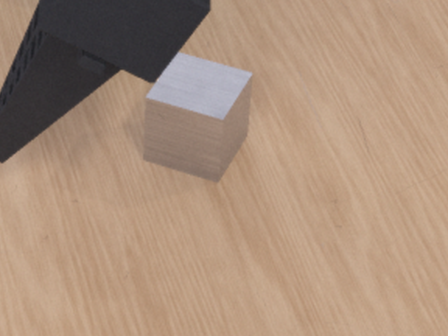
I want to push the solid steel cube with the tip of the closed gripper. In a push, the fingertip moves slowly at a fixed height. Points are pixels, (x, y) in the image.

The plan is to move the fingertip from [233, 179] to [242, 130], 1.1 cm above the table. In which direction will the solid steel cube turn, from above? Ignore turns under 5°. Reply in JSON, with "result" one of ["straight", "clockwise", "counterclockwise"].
{"result": "counterclockwise"}
